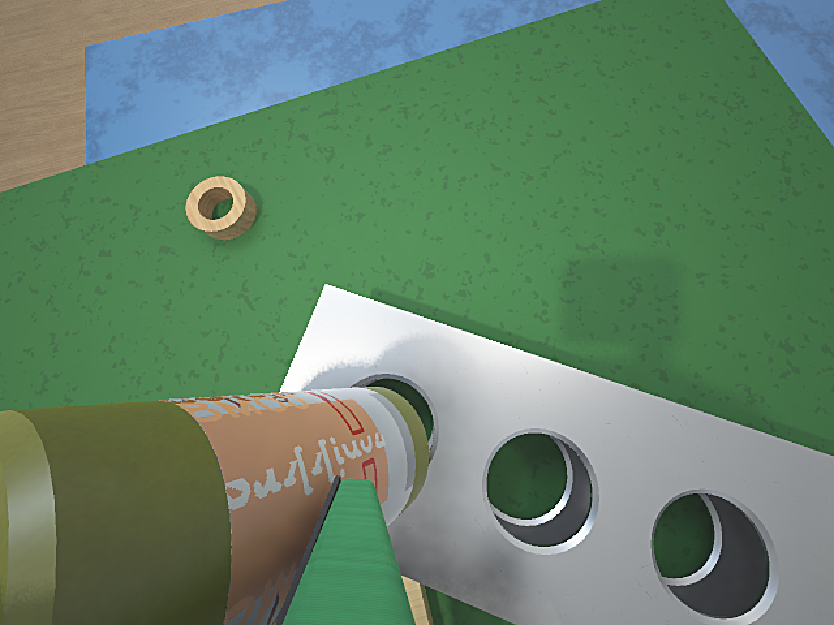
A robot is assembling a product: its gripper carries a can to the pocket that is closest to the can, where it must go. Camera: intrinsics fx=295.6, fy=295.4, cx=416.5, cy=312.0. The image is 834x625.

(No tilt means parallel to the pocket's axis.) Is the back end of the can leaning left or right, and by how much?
Left, 22°
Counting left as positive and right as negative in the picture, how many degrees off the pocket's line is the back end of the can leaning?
22°
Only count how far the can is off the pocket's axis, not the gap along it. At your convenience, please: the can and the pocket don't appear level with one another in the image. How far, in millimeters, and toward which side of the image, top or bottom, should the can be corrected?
Toward the top, 1.8 mm
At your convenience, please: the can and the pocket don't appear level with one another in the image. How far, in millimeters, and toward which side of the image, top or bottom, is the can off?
Toward the bottom, 1.8 mm
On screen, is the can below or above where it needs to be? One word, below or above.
below
